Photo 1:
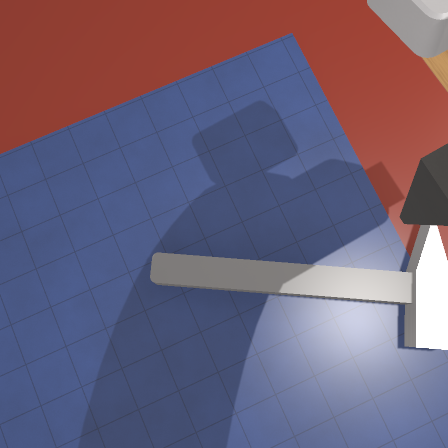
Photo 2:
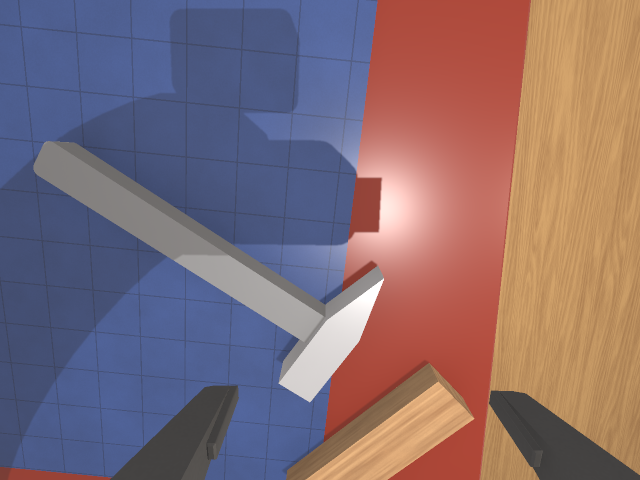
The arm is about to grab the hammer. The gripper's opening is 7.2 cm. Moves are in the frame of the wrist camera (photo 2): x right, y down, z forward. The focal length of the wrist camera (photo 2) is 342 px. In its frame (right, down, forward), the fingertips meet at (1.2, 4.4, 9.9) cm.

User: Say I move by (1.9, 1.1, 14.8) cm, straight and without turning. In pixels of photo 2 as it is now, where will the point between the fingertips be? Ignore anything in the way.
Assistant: (363, 316)

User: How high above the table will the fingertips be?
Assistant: -0.1 cm

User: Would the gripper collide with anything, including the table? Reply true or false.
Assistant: true
